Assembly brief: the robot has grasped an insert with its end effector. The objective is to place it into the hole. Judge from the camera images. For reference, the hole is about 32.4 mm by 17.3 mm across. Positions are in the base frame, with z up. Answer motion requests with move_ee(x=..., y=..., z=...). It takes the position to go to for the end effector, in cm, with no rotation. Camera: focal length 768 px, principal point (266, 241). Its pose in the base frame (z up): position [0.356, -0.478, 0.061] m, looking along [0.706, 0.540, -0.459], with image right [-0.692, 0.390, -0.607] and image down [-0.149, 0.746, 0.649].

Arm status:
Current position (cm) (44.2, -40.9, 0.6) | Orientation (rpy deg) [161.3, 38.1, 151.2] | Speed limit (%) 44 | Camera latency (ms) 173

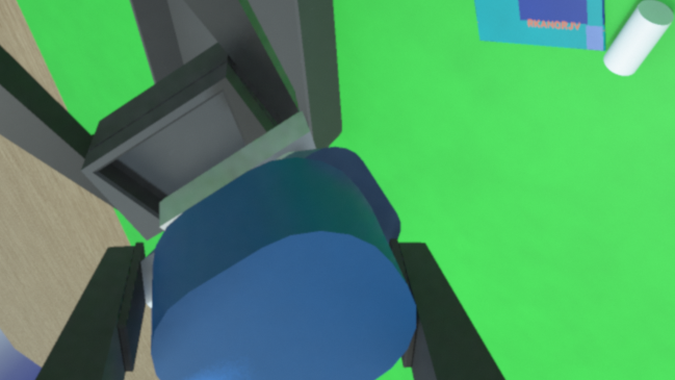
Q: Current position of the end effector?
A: (44.2, -40.9, 0.6)
